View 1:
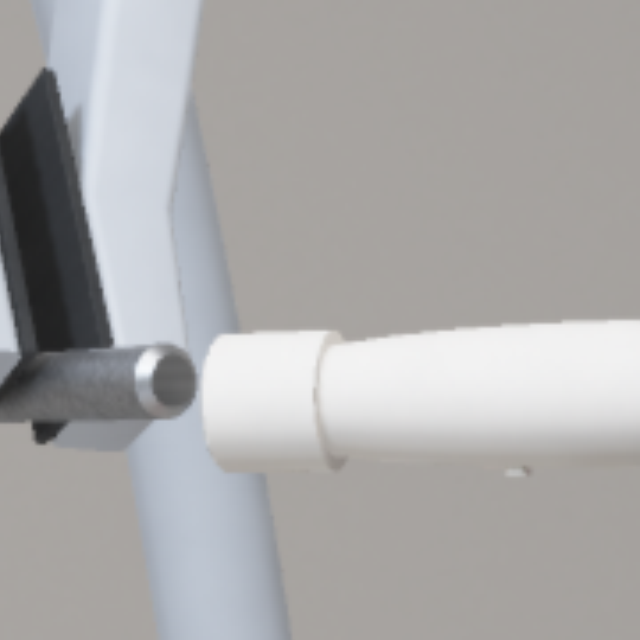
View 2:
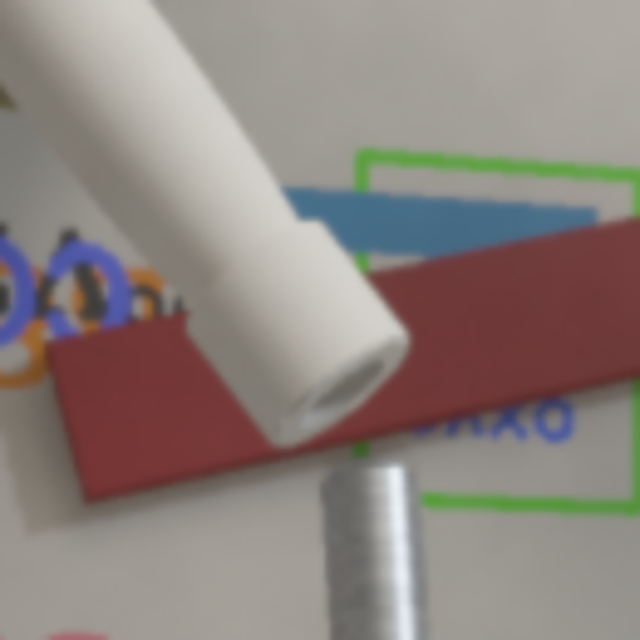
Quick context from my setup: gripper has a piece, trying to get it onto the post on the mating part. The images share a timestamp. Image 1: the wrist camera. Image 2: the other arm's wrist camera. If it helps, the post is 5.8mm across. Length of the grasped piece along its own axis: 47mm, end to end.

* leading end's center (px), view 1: x=223, y=403
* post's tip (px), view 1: x=172, y=380
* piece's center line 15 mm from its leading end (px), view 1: x=421, y=398
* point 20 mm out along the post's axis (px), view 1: x=341, y=372
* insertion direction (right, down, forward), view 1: [-0.43, 0.02, 0.90]
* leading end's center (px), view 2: x=342, y=394
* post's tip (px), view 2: x=368, y=467
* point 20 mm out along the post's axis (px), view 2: x=346, y=140
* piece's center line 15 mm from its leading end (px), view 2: x=190, y=195
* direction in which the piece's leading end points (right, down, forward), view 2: [0.60, 0.80, -0.05]
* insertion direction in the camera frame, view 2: [0.07, 0.99, -0.13]
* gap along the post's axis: 5 mm
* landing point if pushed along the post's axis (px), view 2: x=348, y=477
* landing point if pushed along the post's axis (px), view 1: x=184, y=404
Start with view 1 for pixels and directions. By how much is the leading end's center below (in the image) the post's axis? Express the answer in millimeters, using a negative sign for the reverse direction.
+2
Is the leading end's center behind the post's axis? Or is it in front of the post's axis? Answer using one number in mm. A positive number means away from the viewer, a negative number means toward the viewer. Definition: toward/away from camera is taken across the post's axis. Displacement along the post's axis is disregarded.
+1
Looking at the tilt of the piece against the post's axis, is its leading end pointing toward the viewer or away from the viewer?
toward
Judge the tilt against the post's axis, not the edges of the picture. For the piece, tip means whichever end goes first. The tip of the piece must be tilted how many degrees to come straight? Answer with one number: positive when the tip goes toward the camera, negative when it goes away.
-33°
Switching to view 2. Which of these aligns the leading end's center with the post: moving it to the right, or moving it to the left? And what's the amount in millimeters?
1 mm right
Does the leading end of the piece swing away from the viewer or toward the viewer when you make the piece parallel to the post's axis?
toward
